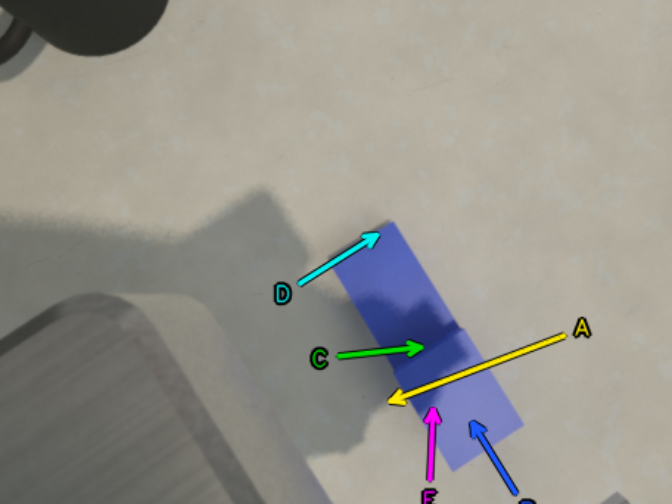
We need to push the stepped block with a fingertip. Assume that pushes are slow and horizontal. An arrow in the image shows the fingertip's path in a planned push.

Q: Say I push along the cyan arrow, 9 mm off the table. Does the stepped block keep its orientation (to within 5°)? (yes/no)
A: no
